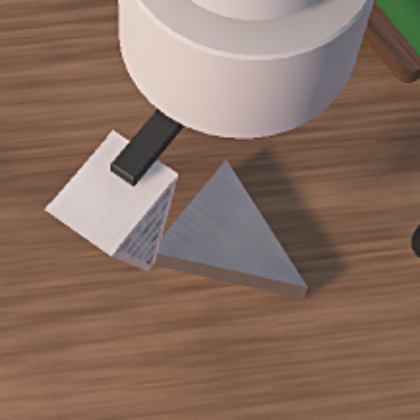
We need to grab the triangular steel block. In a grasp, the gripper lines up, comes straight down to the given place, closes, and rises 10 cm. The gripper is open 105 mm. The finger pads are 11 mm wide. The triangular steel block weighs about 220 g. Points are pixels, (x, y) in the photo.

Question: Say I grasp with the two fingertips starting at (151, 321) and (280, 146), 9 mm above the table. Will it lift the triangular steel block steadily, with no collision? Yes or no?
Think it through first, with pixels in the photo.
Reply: Way in: clear.
The fingers overlap it by 7 mm from their tips.
Width at the pads: 47 mm
Once gripped, the pads press on it about 25° from head-on.
Weight: about 220 g
Center of mass: (226, 238), 5 mm horizontally from the middle of where it's gripped
The pads can hold that.
Answer: Yes
